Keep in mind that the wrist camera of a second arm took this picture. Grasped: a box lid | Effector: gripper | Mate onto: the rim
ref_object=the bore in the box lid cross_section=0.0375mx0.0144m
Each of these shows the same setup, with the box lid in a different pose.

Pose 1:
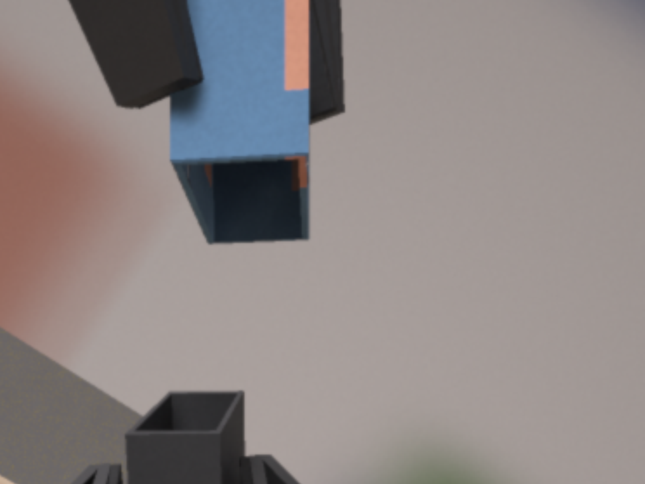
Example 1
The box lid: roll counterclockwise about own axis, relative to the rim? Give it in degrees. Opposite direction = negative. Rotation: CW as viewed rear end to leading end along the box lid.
1
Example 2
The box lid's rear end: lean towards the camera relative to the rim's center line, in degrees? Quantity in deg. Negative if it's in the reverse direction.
-15
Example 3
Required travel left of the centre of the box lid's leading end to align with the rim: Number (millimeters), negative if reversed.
9
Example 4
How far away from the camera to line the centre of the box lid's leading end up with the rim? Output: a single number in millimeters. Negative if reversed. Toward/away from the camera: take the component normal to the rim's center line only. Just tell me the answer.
5

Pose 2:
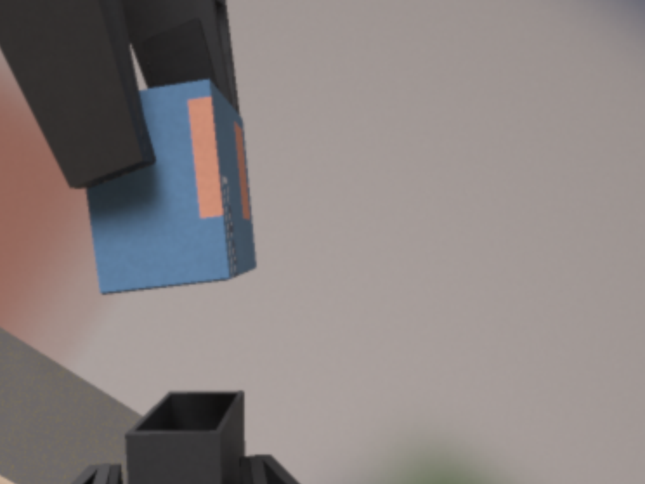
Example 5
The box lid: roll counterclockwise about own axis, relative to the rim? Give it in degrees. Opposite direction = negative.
0
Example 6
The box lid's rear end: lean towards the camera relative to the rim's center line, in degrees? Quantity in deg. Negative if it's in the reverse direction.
-1
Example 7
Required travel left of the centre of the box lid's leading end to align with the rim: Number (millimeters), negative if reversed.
0
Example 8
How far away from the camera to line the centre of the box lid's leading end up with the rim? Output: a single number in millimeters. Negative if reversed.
3

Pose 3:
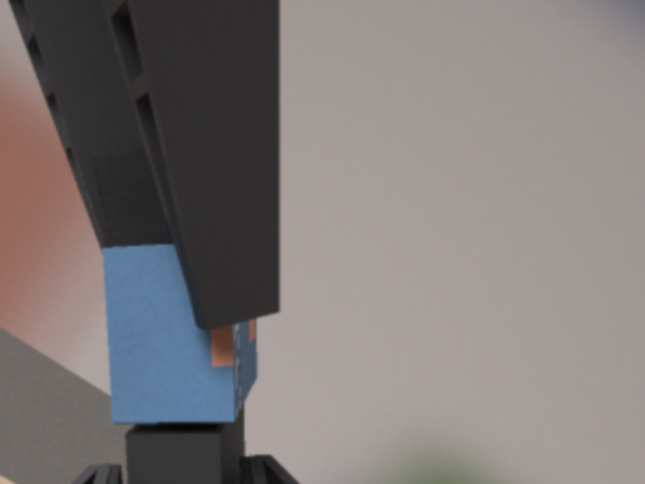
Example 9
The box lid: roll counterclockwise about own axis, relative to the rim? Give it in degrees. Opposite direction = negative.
0
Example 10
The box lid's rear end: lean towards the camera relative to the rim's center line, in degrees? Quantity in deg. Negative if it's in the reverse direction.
0
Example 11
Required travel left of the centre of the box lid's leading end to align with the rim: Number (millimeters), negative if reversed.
0
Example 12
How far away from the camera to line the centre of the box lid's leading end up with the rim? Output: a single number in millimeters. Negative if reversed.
0

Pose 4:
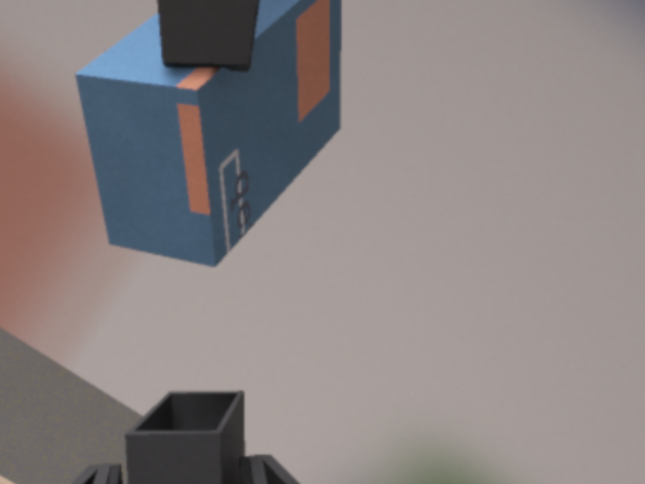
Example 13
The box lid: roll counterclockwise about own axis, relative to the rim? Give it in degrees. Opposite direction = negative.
-24
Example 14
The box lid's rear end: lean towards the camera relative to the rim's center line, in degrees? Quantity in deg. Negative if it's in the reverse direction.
31
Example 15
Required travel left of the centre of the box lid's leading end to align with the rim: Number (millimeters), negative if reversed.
7
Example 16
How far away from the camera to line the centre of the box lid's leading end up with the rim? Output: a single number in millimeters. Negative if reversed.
1

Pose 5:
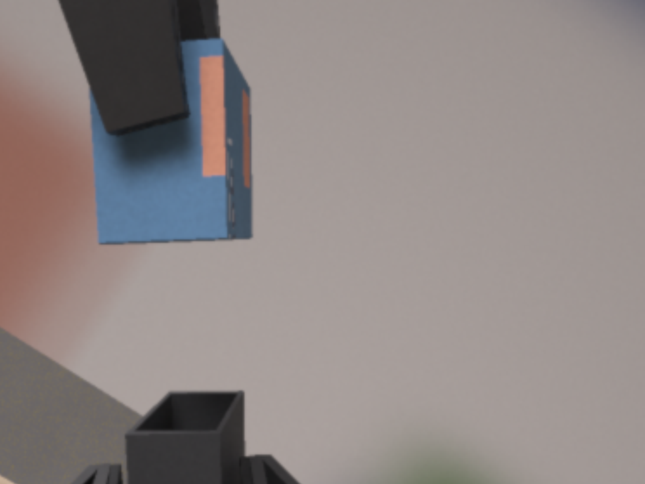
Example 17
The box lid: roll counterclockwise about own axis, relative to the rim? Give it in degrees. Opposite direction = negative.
0
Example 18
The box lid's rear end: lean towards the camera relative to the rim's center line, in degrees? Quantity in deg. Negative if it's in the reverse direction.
0
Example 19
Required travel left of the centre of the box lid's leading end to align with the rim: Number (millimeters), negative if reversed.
0
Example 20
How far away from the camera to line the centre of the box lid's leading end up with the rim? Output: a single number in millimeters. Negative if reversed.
0

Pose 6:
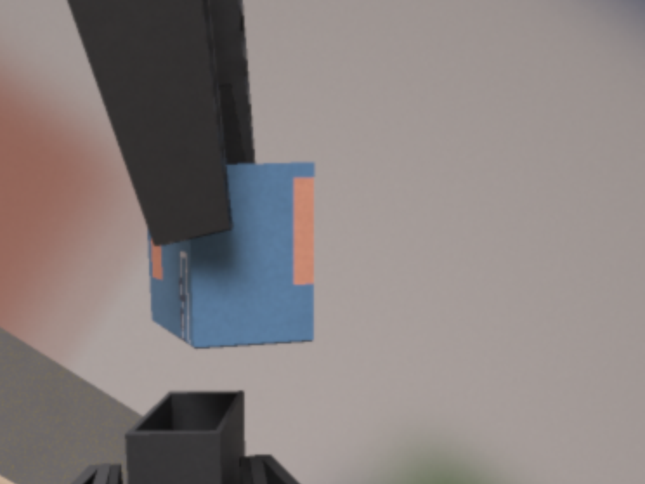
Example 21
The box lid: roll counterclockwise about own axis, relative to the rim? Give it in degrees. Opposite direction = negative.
19
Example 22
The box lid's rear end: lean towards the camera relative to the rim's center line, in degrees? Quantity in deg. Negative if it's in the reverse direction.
1
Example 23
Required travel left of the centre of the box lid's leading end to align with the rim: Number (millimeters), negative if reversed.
5
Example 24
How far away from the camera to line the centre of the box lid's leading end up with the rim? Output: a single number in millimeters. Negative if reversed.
-4

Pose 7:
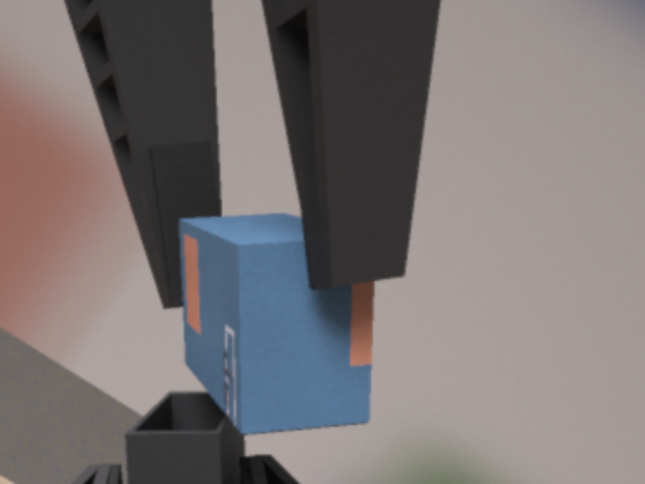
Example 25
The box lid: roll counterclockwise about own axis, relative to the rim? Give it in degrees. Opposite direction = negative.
19
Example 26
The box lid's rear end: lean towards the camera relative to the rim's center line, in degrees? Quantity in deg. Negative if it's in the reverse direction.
6
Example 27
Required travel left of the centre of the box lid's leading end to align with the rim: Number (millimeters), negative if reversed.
11
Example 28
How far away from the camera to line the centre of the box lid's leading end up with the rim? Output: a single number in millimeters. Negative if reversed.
8

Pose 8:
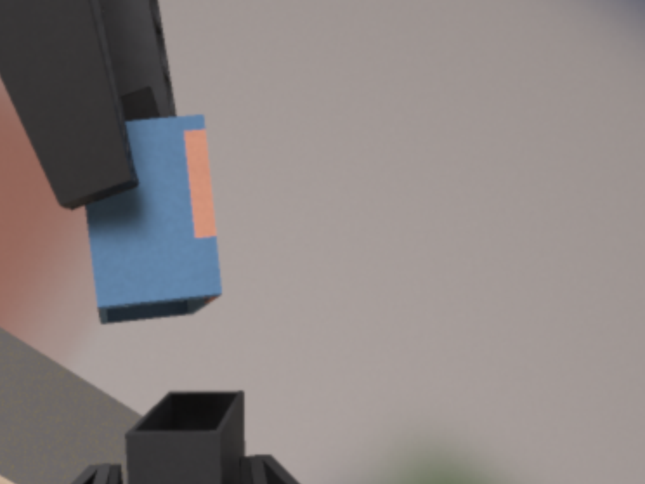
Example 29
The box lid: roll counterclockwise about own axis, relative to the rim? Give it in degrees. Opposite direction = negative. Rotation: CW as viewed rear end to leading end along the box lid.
14
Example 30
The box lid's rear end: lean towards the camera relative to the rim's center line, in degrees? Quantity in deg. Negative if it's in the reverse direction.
-7
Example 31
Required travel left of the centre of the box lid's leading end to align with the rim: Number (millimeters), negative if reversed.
-5
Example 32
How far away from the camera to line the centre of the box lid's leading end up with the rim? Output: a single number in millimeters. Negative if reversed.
-3
